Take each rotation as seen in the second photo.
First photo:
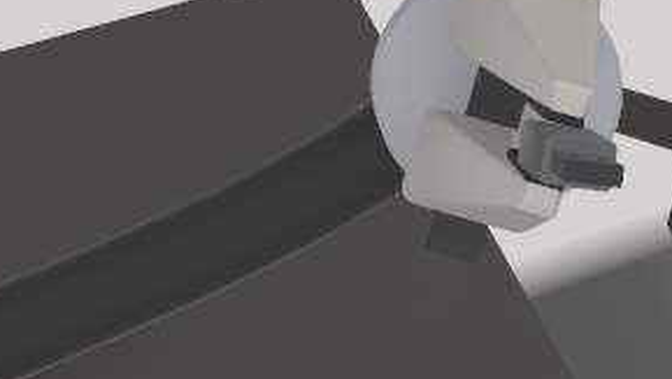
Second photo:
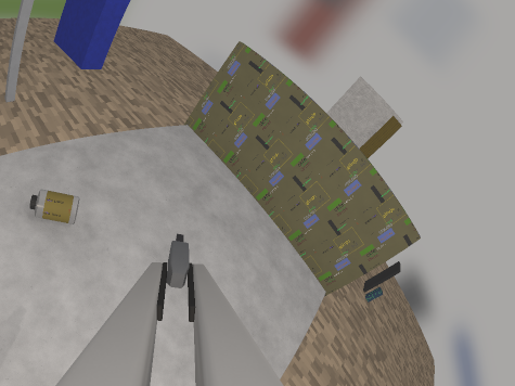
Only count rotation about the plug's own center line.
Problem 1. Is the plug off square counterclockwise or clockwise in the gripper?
clockwise
